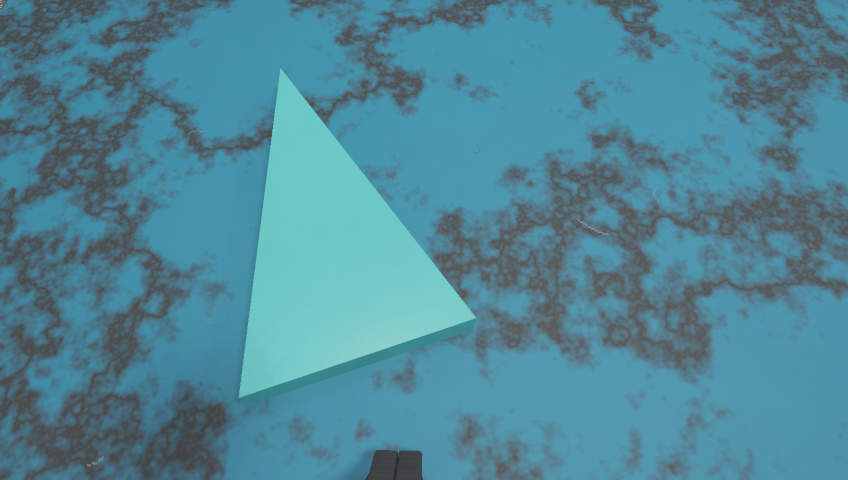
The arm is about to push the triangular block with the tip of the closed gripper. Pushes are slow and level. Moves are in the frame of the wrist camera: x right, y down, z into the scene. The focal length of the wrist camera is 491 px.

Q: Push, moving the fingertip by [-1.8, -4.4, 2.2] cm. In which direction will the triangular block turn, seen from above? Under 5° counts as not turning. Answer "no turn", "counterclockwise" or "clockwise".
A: no turn
